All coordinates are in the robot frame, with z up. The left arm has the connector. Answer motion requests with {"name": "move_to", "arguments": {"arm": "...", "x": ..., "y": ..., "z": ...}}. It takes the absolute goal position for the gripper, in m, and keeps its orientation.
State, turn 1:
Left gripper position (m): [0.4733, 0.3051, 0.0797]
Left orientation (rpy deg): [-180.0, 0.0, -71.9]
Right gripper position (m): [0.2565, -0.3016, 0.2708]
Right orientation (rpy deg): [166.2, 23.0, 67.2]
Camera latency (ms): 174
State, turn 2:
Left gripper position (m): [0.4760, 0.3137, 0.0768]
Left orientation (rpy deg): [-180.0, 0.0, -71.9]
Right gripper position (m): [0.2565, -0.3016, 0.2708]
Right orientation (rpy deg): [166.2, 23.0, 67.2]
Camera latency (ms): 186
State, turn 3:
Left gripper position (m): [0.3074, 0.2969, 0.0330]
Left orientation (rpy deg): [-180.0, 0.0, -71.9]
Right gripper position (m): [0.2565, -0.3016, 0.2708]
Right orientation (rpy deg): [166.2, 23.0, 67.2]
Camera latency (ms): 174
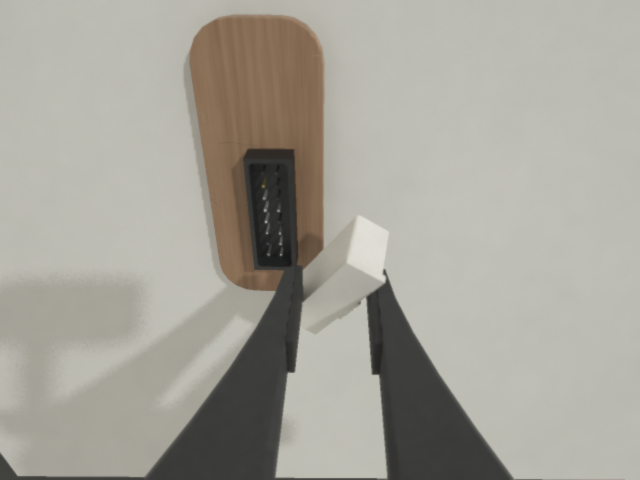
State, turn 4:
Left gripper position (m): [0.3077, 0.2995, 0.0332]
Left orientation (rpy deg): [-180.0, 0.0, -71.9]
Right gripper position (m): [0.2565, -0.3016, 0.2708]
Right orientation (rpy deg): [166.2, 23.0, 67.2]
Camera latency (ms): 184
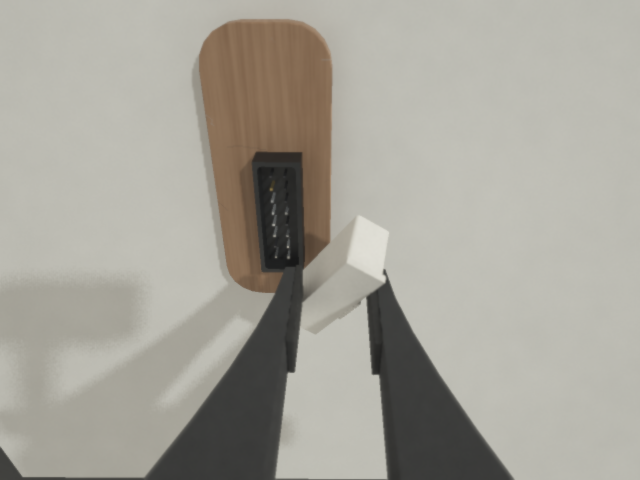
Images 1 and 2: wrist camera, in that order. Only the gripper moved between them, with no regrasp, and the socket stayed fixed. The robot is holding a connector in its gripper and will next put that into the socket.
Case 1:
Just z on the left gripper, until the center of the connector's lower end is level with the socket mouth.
{"name": "move_to", "arguments": {"arm": "left", "x": 0.3077, "y": 0.2995, "z": 0.0247}}

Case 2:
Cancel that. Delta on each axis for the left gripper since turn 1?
[-0.1656, -0.0056, -0.0465]

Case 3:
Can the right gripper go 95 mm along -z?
{"name": "move_to", "arguments": {"arm": "right", "x": 0.2565, "y": -0.3016, "z": 0.1758}}
